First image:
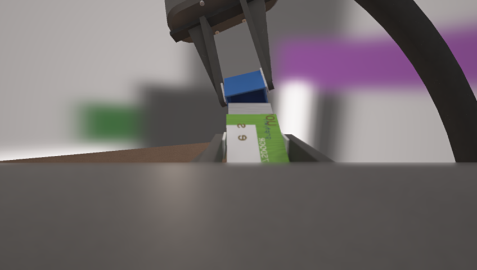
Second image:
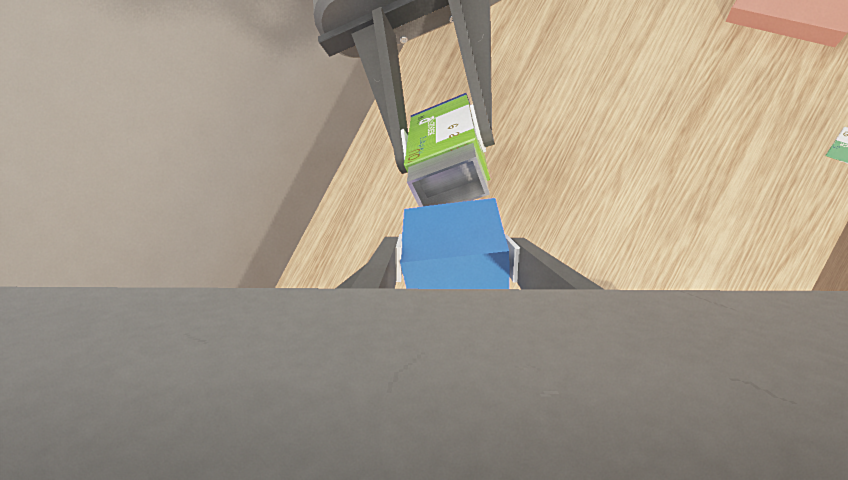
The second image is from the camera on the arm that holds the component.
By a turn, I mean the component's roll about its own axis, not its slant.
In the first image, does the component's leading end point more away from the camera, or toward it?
Toward
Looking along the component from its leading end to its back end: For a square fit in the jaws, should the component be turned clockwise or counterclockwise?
Counterclockwise
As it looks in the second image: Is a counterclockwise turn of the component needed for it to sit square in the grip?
No
